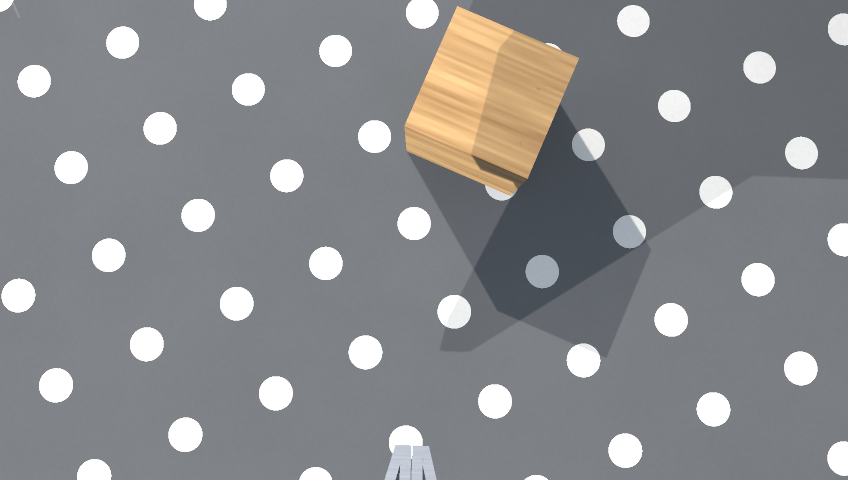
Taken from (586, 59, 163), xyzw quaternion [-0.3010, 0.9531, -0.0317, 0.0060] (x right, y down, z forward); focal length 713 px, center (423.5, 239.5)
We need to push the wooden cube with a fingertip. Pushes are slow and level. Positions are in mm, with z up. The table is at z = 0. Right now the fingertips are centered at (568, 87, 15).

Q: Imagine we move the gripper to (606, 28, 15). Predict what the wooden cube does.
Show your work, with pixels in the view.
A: The push goes from (411, 452) to (425, 111).
In the view, it goes mostly up.
The center of mass is at (485, 108).
The push's line passes left of the center of mass.
Pushing up, left of the center of mass, turns it clockwise.
Answer: It slides, and turns clockwise by about 25° (seen from above).

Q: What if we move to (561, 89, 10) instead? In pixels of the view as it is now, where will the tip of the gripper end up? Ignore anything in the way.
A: (431, 473)
